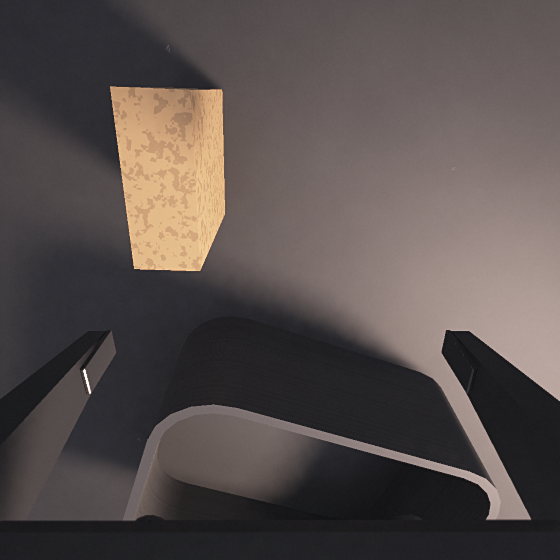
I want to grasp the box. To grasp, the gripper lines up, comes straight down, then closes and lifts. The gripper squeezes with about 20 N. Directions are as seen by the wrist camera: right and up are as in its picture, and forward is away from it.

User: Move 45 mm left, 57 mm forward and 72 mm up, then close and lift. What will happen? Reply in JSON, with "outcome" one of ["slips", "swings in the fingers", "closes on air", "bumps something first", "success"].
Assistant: {"outcome": "success"}

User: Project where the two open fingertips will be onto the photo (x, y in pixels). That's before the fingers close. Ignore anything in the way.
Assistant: (70, 172) and (299, 172)
